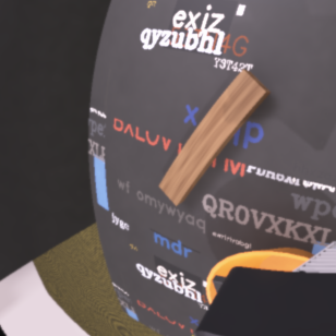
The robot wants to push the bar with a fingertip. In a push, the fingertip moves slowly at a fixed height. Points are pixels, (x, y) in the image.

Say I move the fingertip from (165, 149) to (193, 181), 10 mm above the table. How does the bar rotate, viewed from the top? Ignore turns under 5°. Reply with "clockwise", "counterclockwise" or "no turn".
counterclockwise
